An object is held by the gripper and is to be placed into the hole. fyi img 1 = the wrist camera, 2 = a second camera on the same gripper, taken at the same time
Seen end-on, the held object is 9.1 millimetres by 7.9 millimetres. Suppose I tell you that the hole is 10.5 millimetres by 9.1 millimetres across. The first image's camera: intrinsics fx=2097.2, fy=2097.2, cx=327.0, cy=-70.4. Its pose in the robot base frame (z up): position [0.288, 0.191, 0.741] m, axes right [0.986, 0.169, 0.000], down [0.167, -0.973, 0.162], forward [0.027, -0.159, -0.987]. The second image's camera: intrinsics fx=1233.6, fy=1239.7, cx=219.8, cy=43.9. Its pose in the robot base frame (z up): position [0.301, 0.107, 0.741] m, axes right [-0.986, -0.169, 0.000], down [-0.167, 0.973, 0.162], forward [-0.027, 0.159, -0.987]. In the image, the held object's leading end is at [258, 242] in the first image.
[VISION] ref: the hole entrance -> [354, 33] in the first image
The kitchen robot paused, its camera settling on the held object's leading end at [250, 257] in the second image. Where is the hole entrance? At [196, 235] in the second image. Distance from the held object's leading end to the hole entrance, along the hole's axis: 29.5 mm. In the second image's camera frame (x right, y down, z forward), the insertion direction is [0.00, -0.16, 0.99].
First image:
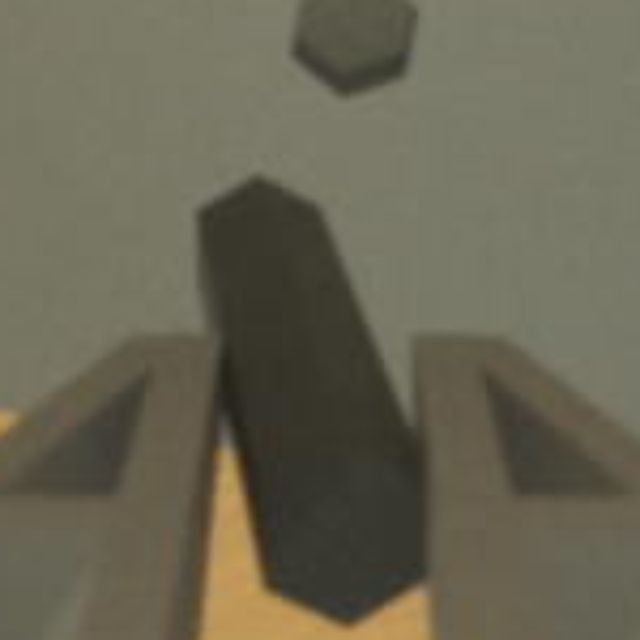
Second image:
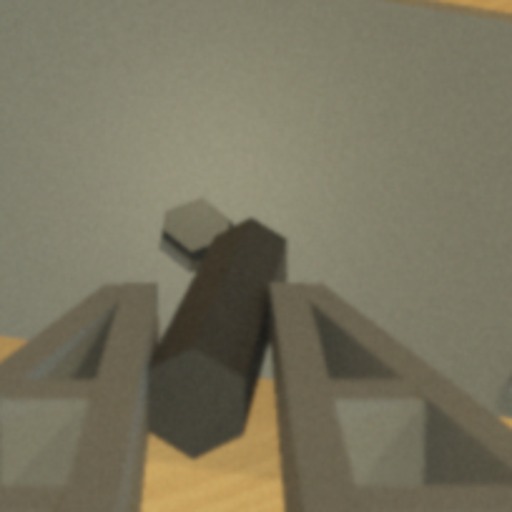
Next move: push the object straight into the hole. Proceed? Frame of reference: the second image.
Not yet. Swing the object's back end 8° right and 2° away from the camera, pivoting on its tip. Twist it 10° clockwise, as seen from its back end. Move the object 6 mm left and 7 mm away from the camera. Then slide it straight in.
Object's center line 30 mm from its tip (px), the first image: [322, 453]
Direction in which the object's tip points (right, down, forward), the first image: [-0.14, -0.20, 0.97]
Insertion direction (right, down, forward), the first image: [0.00, -0.16, 0.99]
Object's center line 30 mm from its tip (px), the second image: [210, 361]
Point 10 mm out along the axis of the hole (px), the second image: [194, 260]
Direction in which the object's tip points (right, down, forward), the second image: [0.14, -0.12, 0.98]
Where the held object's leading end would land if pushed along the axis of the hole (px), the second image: [245, 183]
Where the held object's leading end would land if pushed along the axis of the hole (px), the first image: [270, 124]

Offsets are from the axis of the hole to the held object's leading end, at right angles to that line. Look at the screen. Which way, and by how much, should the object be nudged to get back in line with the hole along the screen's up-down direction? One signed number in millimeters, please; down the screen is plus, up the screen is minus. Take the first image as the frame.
-7 mm

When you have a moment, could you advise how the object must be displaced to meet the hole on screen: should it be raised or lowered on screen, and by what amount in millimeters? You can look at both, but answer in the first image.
Raised, 7 mm

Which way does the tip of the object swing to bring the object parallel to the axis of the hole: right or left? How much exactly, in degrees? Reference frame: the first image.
Right, 8°

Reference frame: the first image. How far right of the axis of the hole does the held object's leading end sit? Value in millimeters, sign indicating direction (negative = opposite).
-6
